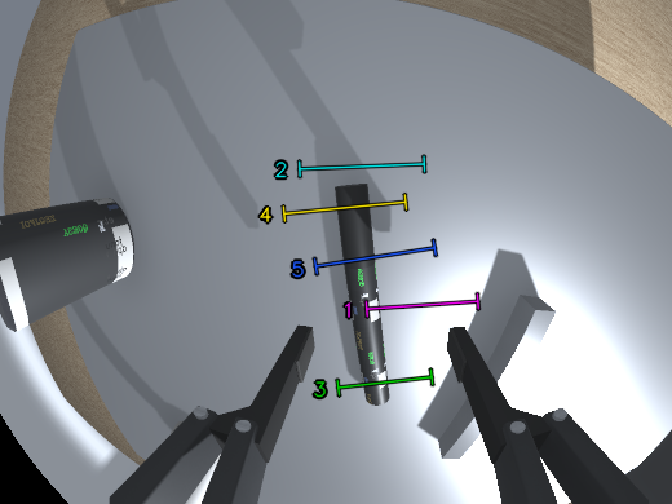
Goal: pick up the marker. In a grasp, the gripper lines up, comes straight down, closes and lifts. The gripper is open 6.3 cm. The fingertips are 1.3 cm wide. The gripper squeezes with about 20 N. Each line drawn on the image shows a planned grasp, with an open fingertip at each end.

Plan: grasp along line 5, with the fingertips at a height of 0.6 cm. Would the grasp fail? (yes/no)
no
